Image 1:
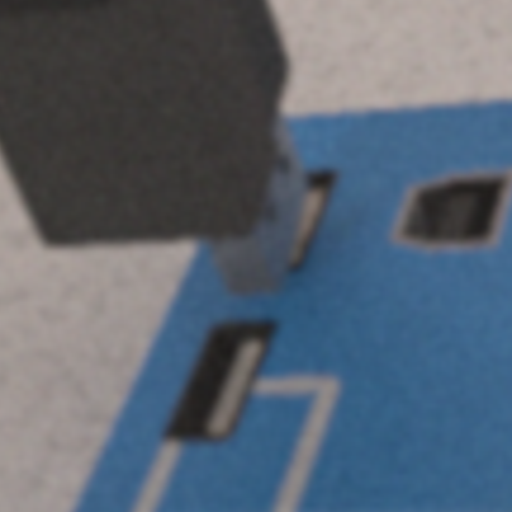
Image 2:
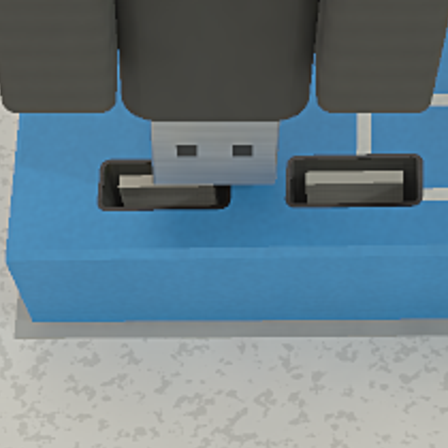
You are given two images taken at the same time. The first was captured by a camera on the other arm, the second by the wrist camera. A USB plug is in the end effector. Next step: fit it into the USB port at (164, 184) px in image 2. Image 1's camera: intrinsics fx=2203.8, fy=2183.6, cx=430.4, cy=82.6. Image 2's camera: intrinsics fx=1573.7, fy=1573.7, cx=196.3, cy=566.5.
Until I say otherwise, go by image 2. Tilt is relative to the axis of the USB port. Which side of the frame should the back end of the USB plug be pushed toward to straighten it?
Left
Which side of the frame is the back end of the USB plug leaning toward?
Right
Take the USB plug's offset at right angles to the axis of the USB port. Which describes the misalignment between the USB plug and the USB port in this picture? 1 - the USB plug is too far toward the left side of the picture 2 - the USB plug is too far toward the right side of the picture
2
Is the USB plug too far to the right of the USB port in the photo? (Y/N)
Y
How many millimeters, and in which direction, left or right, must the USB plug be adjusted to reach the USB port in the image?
5.1 mm, left
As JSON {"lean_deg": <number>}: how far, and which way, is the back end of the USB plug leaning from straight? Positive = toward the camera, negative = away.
{"lean_deg": -2}
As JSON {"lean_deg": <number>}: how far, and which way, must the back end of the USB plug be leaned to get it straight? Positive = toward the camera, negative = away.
{"lean_deg": 2}
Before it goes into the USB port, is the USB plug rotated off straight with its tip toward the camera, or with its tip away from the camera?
It's rotated with its tip toward the camera.
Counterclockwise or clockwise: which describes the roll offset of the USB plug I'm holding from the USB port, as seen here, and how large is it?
Counterclockwise, 3°.
